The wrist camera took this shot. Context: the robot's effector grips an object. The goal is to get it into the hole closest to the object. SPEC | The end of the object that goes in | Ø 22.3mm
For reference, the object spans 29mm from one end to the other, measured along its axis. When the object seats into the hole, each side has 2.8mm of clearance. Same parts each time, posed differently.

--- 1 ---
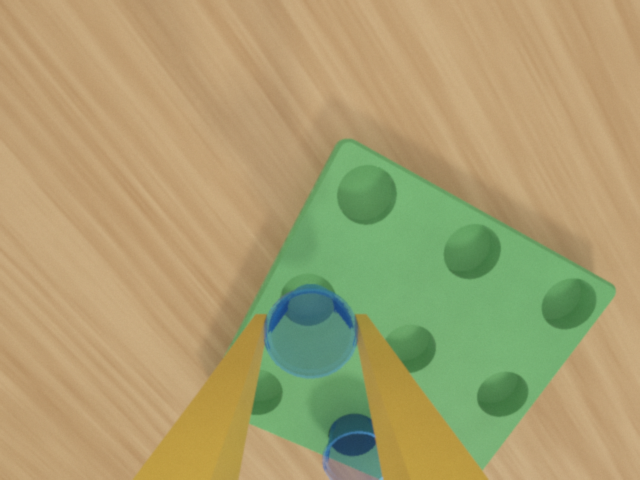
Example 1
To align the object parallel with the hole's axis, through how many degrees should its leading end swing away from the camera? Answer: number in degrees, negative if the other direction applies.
-5

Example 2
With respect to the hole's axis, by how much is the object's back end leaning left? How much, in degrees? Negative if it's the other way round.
0

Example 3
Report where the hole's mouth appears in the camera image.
(308, 300)

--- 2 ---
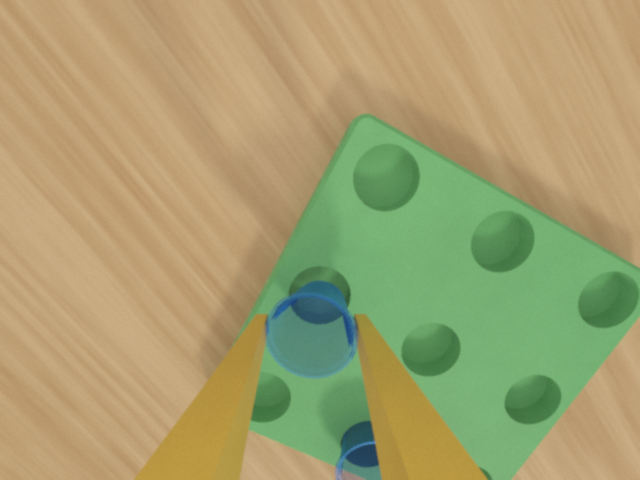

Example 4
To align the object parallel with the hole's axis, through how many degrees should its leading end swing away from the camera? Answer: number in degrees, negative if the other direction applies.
0

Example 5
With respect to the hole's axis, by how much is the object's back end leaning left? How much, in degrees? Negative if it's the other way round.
9

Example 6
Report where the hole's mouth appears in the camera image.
(319, 295)
